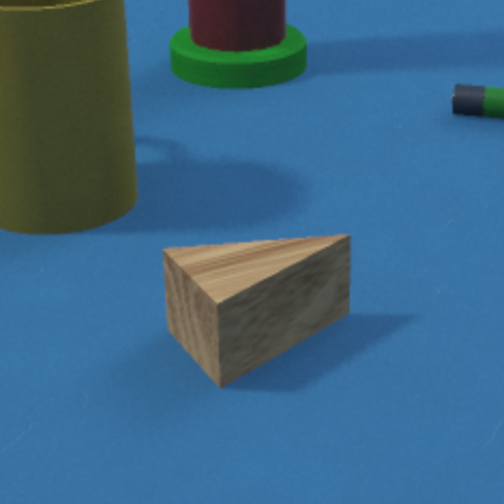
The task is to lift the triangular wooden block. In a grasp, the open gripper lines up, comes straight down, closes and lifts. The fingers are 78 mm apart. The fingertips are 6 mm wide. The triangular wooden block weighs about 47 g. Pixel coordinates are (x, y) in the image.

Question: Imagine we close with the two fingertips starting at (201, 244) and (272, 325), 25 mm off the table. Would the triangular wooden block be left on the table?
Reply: No.
